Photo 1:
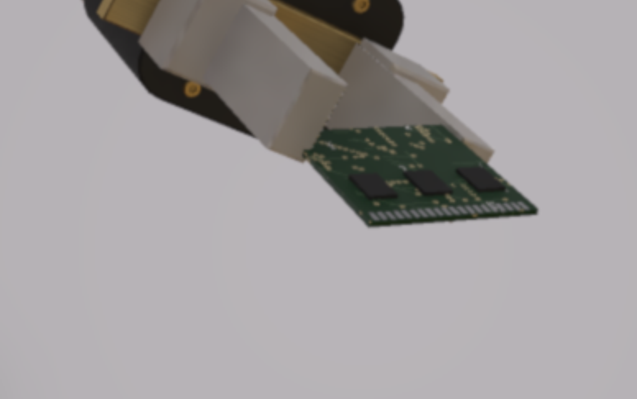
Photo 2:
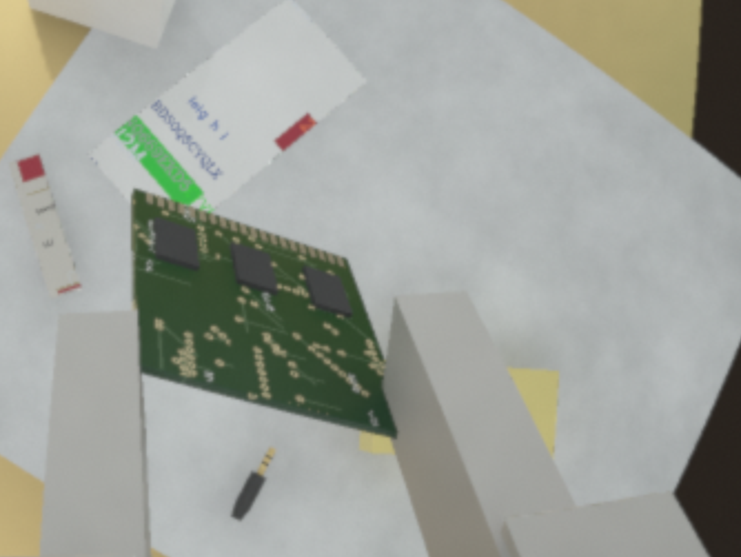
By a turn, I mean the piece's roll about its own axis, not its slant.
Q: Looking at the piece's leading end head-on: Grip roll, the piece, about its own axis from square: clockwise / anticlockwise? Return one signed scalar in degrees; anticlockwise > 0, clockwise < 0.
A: 24
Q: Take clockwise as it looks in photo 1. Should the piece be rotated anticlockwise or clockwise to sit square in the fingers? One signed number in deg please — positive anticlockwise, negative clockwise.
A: -24
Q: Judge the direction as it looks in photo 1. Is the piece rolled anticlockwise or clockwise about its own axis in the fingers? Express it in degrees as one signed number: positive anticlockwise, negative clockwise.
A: 24
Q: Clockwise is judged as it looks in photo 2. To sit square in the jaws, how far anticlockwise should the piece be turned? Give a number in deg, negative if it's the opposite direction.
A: 24
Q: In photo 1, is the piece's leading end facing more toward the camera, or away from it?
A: Toward
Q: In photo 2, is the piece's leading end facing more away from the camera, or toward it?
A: Away
